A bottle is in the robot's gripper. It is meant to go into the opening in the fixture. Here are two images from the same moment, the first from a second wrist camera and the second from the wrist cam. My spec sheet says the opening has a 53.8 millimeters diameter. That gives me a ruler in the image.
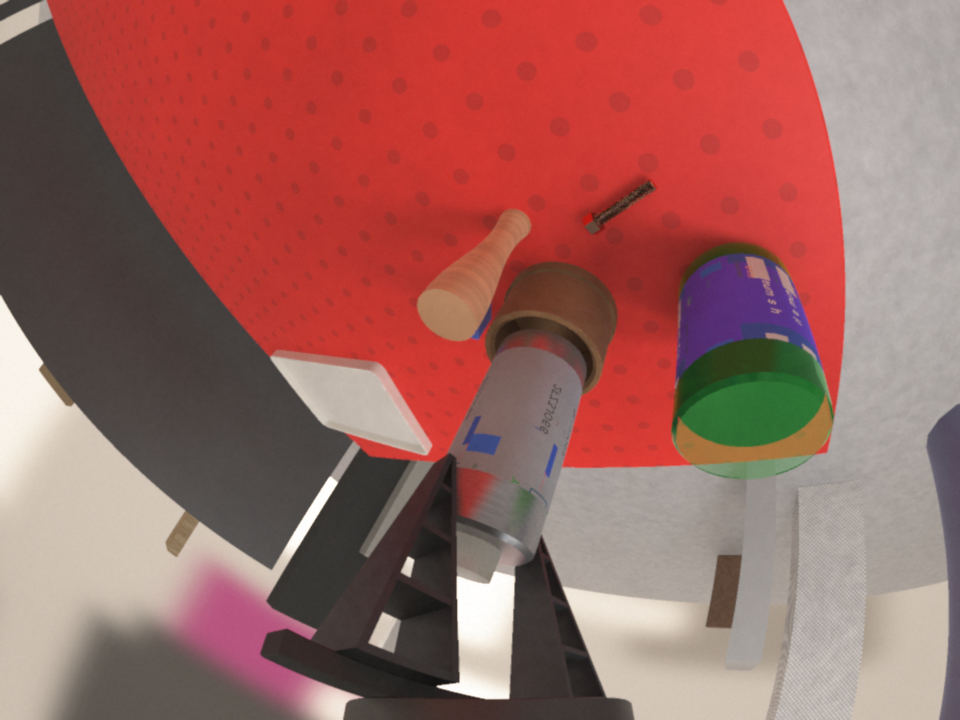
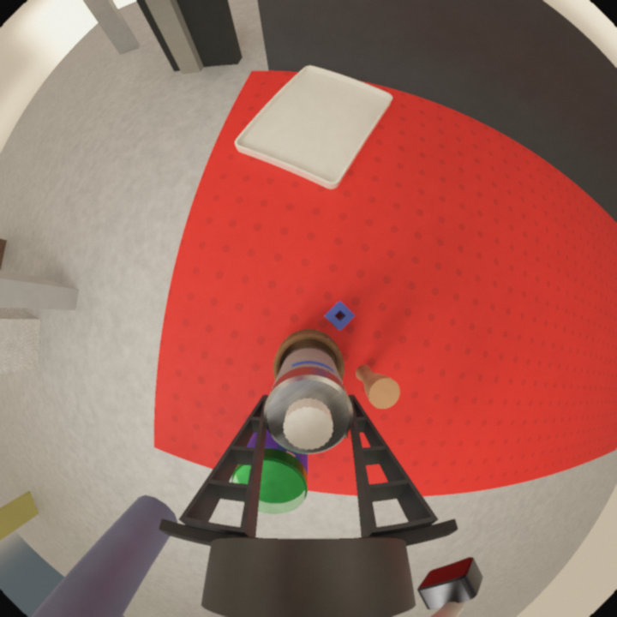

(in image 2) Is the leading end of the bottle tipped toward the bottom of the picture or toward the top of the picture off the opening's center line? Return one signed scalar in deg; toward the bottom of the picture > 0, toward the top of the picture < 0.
-3
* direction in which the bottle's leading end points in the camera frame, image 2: [0.00, -0.01, 1.00]
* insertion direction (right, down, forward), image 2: [0.00, 0.03, 1.00]
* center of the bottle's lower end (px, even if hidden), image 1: (542, 362)
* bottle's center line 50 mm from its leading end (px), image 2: (308, 389)
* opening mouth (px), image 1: (541, 360)
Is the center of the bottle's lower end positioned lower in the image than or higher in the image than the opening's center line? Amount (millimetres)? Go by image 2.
lower, 1.5 mm
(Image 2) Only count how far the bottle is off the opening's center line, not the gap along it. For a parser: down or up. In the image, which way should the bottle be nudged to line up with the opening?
up
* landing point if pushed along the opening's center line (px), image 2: (308, 370)
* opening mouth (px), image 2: (308, 369)
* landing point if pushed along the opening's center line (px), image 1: (543, 359)
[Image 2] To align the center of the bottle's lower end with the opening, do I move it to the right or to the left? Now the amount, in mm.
0.0 mm
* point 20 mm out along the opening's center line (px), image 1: (529, 388)
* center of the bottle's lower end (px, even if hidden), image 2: (308, 371)
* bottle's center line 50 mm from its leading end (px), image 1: (512, 441)
